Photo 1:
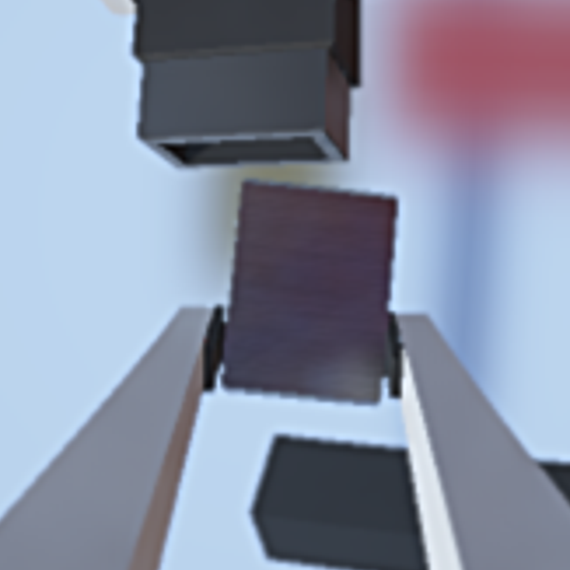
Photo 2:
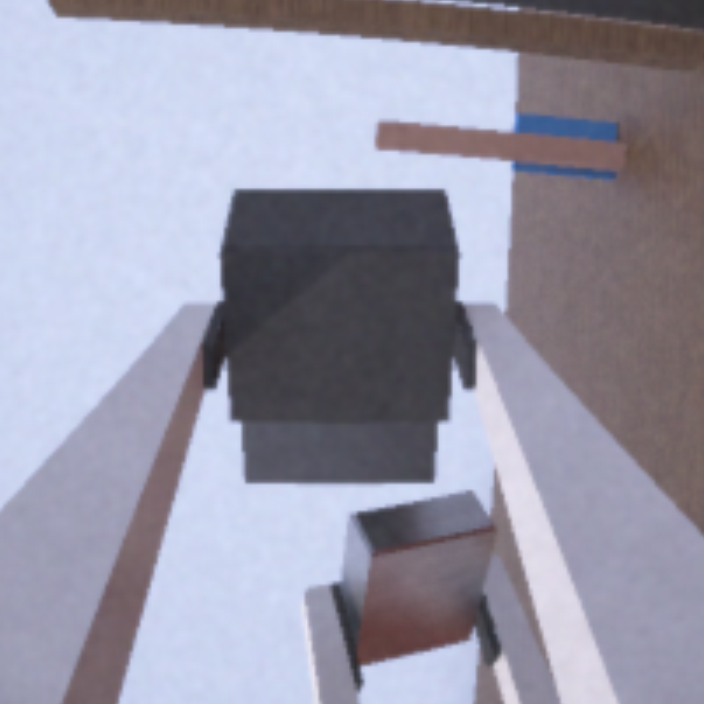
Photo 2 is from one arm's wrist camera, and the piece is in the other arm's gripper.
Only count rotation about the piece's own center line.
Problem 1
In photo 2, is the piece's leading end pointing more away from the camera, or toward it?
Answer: toward
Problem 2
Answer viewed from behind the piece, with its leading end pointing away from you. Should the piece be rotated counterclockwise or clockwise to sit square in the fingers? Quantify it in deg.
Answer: counterclockwise, 5°
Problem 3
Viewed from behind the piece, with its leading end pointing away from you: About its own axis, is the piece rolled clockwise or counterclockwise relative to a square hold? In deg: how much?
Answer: clockwise, 5°
